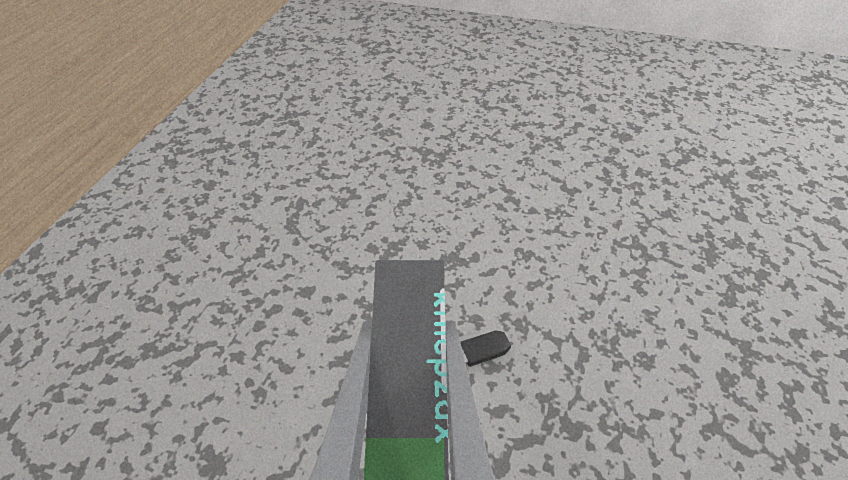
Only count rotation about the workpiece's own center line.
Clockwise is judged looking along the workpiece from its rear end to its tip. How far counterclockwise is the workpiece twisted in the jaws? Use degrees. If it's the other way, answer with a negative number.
0
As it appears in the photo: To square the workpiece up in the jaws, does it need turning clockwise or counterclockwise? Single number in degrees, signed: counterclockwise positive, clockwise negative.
0
